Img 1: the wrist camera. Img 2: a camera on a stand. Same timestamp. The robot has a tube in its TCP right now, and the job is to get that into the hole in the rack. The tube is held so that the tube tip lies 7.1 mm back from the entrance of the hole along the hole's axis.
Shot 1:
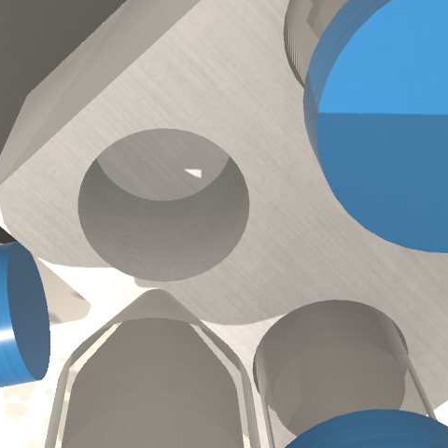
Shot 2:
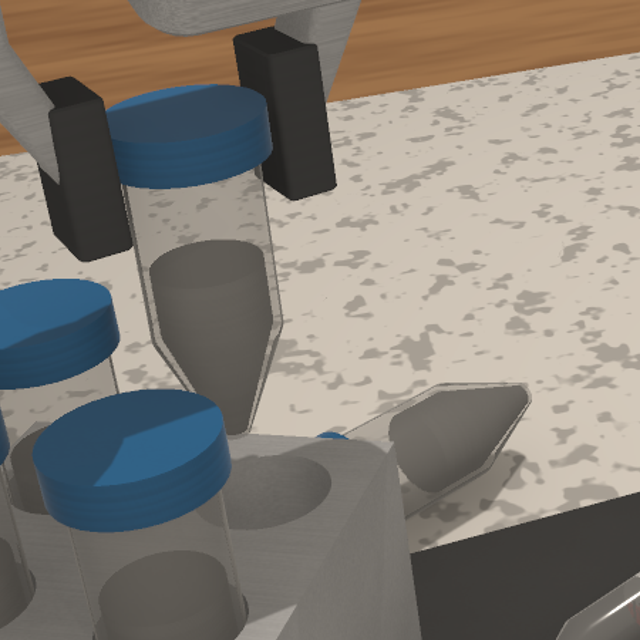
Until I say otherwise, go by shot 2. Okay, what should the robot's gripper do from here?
Shift the tube 3.3 mm to the right and 13.8 mm nearer to the camera. Then guide it straight in.
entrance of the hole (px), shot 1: [163, 208]
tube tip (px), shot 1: [156, 306]
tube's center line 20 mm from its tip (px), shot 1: [154, 384]
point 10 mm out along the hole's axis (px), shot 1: [164, 238]
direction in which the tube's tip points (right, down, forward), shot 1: [-0.01, -0.38, 0.93]
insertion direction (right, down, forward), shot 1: [-0.02, -0.41, 0.91]
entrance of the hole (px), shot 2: [263, 491]
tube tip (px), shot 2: [234, 431]
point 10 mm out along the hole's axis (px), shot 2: [255, 448]
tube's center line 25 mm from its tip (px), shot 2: [216, 324]
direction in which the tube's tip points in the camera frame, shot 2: [0.08, 0.88, 0.47]
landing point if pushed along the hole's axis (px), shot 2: [240, 460]
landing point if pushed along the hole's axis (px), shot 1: [156, 283]
